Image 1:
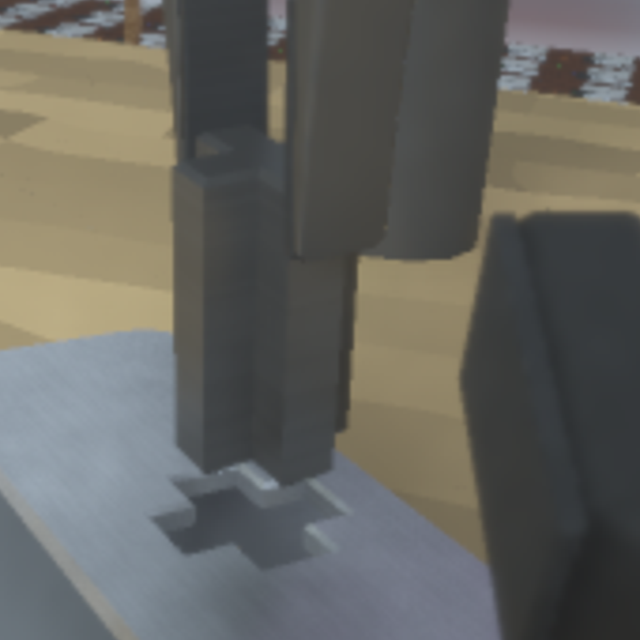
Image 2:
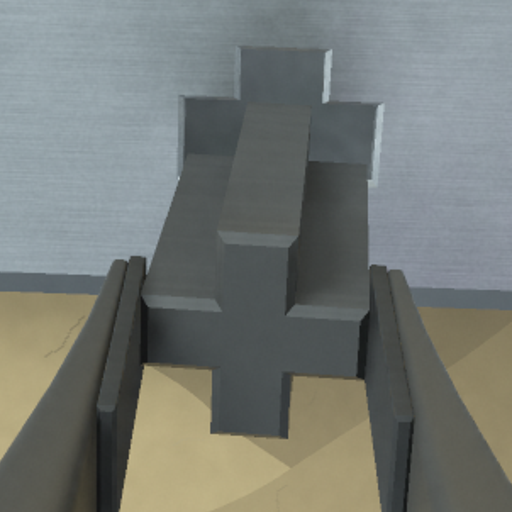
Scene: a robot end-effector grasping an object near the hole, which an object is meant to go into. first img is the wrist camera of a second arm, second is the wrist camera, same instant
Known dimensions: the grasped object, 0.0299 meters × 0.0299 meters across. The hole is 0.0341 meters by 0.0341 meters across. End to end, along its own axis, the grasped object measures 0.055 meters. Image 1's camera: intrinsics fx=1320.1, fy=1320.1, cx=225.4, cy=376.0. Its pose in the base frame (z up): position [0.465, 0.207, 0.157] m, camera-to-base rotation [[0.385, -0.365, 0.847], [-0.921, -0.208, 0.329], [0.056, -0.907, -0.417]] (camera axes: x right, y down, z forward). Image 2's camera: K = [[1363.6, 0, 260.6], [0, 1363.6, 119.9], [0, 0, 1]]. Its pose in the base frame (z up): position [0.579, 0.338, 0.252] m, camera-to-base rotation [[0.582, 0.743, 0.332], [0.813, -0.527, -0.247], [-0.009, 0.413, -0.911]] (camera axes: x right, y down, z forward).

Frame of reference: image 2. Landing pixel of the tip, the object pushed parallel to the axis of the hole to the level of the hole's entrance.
(276, 148)

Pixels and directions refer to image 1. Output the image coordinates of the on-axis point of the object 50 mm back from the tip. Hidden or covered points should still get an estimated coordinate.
(269, 183)

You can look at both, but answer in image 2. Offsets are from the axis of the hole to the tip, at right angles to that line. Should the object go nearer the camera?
Yes

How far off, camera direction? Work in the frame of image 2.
1.3 mm too far from the camera.

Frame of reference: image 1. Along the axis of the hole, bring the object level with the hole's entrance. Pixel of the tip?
(257, 511)

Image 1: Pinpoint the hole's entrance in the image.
(249, 511)

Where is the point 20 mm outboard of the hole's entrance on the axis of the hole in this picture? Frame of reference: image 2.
(279, 194)

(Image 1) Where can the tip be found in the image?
(262, 442)

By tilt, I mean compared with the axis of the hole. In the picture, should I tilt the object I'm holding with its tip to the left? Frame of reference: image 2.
Yes

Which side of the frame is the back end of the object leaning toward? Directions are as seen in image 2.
Left

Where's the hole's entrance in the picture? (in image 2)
(279, 142)

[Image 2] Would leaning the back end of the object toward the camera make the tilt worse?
Yes

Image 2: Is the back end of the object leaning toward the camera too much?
Yes

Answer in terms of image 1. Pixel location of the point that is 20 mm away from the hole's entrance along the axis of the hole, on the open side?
(256, 415)

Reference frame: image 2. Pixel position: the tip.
(276, 185)

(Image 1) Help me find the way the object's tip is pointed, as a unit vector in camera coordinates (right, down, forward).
[-0.01, 0.86, 0.50]

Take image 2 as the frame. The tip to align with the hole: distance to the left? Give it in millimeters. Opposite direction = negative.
-0.6

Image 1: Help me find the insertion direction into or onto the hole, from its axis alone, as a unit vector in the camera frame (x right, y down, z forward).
[-0.06, 0.91, 0.42]

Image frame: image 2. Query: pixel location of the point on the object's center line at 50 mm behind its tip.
(255, 323)
